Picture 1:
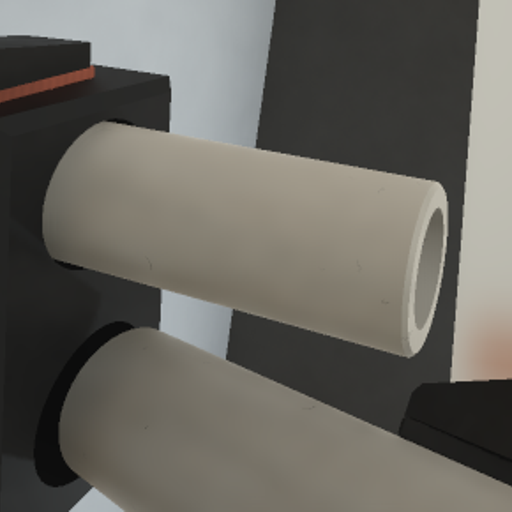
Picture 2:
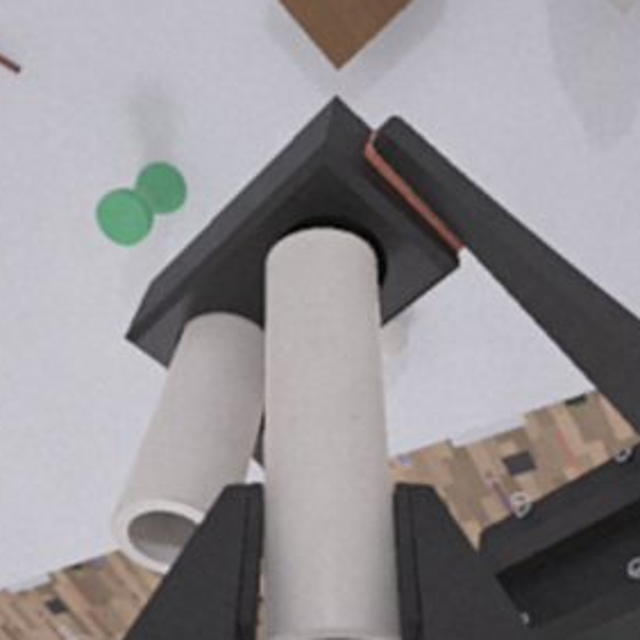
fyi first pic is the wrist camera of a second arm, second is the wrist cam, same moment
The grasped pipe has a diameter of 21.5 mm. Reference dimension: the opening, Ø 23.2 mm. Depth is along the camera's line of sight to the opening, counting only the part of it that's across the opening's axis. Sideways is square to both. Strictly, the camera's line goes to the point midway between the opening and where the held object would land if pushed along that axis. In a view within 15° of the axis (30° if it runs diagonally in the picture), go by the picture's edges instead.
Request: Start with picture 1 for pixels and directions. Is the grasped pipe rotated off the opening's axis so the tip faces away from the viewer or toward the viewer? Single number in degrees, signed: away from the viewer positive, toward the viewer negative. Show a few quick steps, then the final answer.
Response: If it were straight, the grasped pipe would be seen about 59° from end-on
It's seen about 40° from end-on
Its rear end leans 59 - 40 = 19° toward the viewer, so its tip points away from the viewer
So: 19

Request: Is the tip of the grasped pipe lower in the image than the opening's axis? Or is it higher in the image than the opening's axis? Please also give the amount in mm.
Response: 1.3 mm higher

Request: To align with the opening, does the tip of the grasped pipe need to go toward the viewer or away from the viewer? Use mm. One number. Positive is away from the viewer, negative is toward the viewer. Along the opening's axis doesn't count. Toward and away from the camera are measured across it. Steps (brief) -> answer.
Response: Picture 1: tip at (124, 399), opening at (93, 399)
Picture 2: tip at (321, 265), opening at (331, 265)
Let g be the gap along the axis, d the offset away from picture 1's camera, and s the offset downward in picture 1
s ≈ -1.3 mm
In picture 1 it looks 4.6 mm out along the axis: 0.84 g + 0.54 d = 4.6
In picture 2 it looks 0.4 mm out along the axis: 0.54 g - 0.82 d - 0.2 s = 0.4
Solving: g = 3.9 mm, d = 2.4 mm
So: -2.4
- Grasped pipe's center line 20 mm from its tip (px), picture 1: (201, 445)
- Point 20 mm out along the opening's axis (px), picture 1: (199, 437)
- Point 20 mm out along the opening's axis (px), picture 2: (319, 322)
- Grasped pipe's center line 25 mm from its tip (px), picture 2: (324, 372)
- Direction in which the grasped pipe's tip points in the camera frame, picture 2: [-0.03, -0.86, 0.51]
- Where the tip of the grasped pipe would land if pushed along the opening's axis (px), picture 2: (323, 255)
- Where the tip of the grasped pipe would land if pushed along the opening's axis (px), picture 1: (105, 393)
